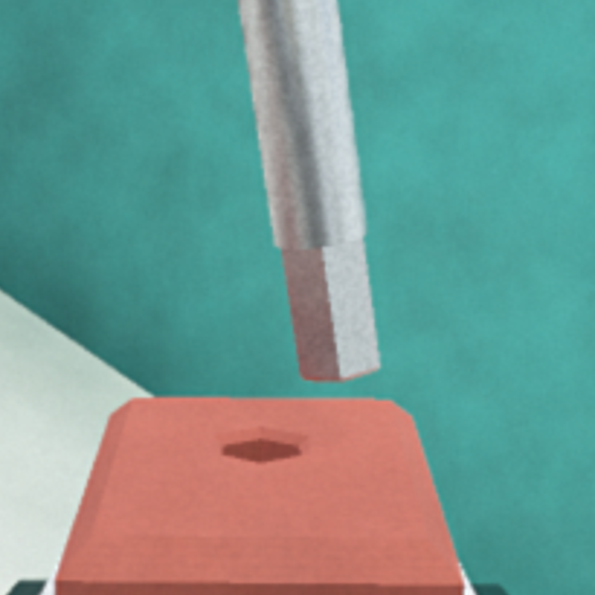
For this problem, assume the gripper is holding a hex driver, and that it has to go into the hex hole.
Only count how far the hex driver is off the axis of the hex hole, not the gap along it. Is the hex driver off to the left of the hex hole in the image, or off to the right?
It's off to the right.

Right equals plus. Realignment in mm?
-6.0 mm

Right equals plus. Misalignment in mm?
6.0 mm

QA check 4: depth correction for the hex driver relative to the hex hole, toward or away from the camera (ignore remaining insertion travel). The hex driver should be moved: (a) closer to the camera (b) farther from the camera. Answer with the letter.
b

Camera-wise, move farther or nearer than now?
Farther

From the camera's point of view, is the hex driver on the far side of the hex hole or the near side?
The near side

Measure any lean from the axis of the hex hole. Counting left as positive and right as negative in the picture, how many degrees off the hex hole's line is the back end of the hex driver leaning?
9°

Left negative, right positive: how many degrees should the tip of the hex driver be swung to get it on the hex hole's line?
-9°

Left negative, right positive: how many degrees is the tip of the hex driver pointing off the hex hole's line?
9°
